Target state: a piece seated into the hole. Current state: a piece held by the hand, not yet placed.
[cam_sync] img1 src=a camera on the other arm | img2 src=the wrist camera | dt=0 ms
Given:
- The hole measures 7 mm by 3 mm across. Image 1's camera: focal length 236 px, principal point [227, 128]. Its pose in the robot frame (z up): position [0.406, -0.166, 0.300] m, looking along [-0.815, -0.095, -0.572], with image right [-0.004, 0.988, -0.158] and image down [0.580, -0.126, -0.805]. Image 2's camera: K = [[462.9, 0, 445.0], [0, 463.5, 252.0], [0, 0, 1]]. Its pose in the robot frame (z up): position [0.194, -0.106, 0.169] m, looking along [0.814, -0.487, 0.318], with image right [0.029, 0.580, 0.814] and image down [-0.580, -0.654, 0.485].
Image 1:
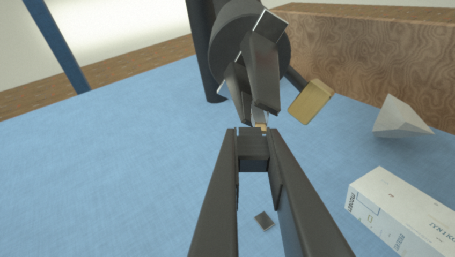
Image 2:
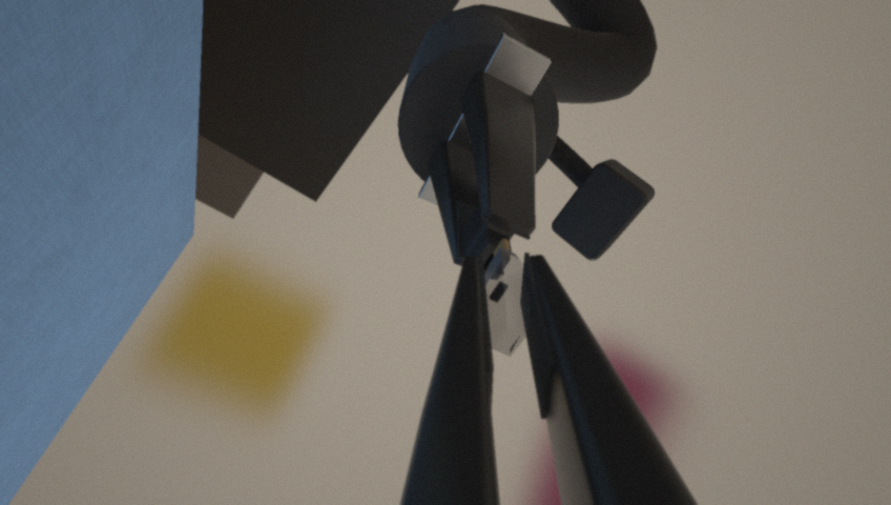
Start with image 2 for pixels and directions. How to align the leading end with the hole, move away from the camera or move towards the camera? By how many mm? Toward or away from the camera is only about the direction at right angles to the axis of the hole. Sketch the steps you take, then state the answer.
Image 2: leading end at [501, 247], hole at [490, 262]
Image 1: leading end at [261, 132], hole at [249, 132]
Let g be the gap along the axis, d the offset away from image 2's camera, and s the offset to the right in image 2
s ≈ 3.5 mm
In image 2 it looks -3.9 mm out along the axis: 0.61 g + 0.79 d - 0.02 s = -3.9
In image 1 it looks 6.2 mm across the axis (right is positive): -0.71 d + 0.7 s = 6.2
Solving: g = 0.6 mm, d = -5.3 mm
Final answer: away, 5.3 mm

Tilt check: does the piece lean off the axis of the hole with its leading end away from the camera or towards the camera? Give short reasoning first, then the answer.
Leading end at [501, 247]
30 mm back along its center line: [506, 308]
If it were straight, that would be at [512, 321]
The difference has a component of 12.3 px towards the camera
At about 3.08 px/mm, that's 12.3 / 3.08 = 4.0 mm
Its back end leans asin(4.0 / 30) = 8° that way, so its leading end points away from the camera
Final answer: away

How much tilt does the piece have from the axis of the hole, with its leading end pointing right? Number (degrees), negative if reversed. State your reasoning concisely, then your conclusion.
Leading end at [501, 247]
30 mm back along its center line: [506, 308]
If it were straight, that would be at [512, 321]
The difference has a component of 4.8 px left
At about 4.3 px/mm, that's 4.8 / 4.3 = 1.1 mm
Its back end leans asin(1.1 / 30) = 2° that way, so its leading end points right
Final answer: +2

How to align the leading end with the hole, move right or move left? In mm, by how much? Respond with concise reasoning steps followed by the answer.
Leading end at [501, 247], hole at [490, 262]
Gap along the axis ≈ 0.5 mm
Pushed straight in, it lands at [500, 246]
Its miss has a component of 12.1 px right
Scale that way ≈ 3.43 px/mm
Offset = 12.1 / 3.43 = 3.5 mm
Final answer: left, 3.5 mm

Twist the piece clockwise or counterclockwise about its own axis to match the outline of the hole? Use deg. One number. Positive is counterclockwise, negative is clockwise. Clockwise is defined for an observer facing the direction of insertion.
0

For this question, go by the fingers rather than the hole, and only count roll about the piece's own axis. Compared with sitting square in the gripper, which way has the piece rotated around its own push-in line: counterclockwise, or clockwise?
It has rotated clockwise, by 29 degrees.

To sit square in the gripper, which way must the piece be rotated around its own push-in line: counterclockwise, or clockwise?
It must be rotated counterclockwise, by 29 degrees.
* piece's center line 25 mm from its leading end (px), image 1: [259, 111]
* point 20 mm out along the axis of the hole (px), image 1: [246, 111]
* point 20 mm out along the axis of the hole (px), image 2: [496, 308]
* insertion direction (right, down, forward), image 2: [0.01, -0.59, 0.80]
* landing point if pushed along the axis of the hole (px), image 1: [261, 132]

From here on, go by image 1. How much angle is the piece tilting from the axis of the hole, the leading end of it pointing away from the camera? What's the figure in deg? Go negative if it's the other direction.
-7

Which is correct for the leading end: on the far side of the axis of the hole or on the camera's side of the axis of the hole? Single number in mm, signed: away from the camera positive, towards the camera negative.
+1.4
